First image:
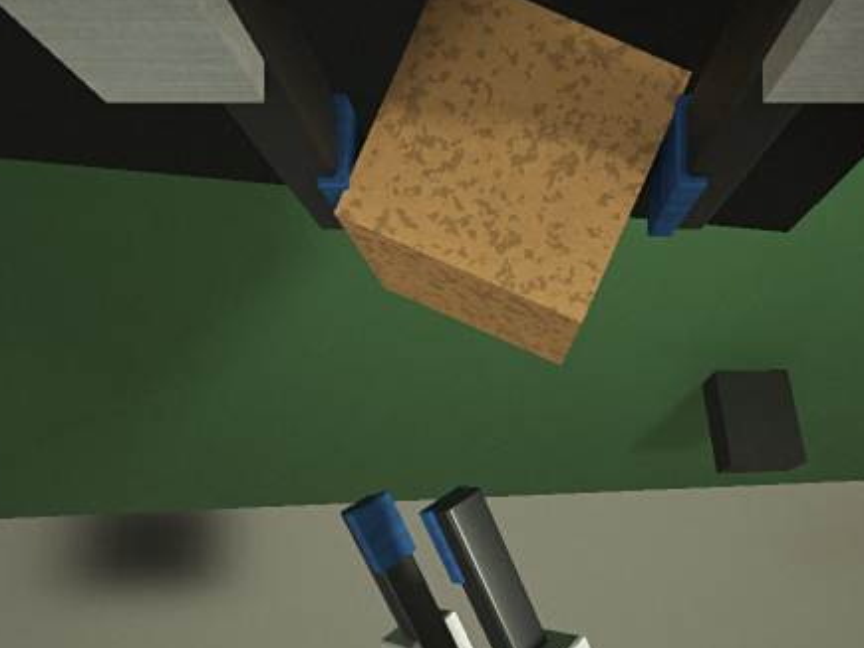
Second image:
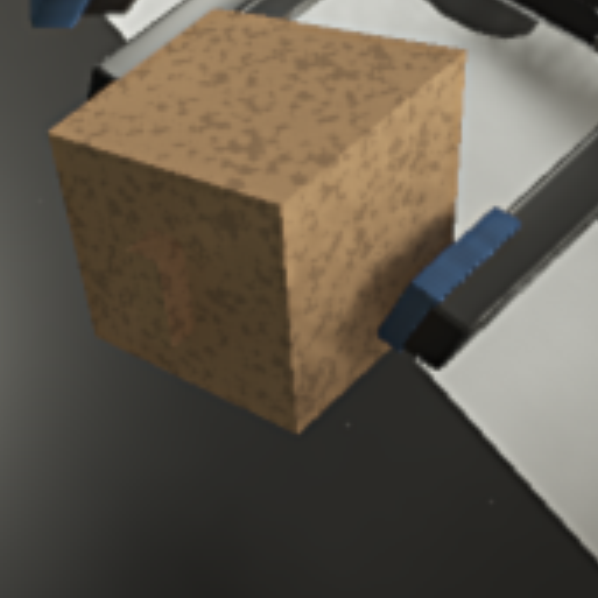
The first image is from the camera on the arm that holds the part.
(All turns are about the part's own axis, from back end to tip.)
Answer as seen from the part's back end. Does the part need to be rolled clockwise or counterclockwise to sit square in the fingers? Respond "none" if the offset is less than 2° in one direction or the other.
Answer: counterclockwise
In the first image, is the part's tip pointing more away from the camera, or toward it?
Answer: away
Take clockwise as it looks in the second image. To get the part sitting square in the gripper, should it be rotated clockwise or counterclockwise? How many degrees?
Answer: 24° clockwise
